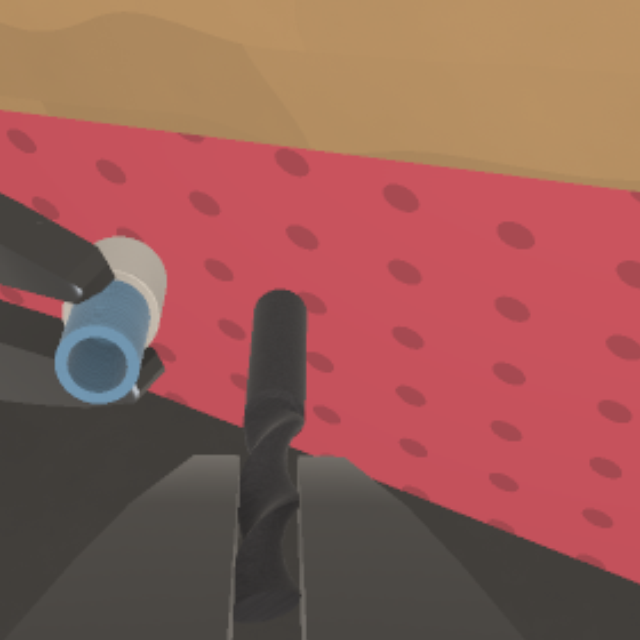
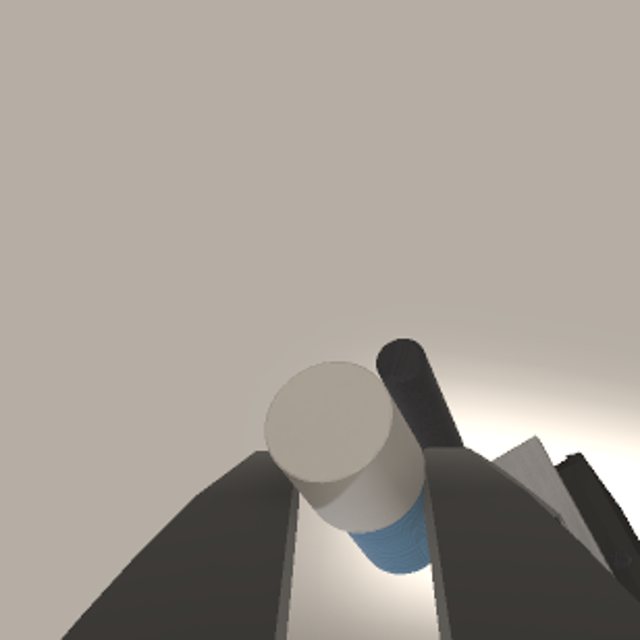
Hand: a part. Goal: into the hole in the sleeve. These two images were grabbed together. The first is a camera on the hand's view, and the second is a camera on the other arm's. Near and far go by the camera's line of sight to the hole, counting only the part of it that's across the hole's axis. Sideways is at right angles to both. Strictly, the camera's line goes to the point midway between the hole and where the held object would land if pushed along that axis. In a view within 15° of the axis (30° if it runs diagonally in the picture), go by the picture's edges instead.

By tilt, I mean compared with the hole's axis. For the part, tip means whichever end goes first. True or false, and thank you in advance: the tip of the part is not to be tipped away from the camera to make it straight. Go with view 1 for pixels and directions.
False
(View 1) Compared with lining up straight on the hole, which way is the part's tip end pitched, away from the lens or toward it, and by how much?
Toward the lens, 2°
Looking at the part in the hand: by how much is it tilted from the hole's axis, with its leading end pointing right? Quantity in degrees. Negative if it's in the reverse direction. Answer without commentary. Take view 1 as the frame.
1
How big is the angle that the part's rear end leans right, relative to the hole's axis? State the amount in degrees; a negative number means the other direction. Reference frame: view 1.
-1
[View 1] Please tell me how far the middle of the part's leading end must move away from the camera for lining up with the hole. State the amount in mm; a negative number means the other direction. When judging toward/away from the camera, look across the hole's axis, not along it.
14.6
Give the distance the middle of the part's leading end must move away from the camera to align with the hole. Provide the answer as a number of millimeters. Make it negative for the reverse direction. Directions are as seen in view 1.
14.6
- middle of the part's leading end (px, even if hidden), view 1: [280, 311]
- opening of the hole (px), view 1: [97, 365]
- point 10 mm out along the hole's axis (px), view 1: [89, 392]
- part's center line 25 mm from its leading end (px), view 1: [276, 386]
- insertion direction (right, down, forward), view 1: [0.01, -0.43, 0.91]
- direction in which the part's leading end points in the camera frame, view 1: [0.03, -0.46, 0.89]
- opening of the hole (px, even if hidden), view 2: [404, 530]
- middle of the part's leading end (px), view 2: [399, 358]
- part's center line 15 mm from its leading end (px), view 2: [420, 402]
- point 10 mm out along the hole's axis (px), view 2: [420, 554]
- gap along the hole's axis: 3.0 mm
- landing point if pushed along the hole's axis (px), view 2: [394, 349]
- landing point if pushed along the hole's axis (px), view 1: [280, 304]
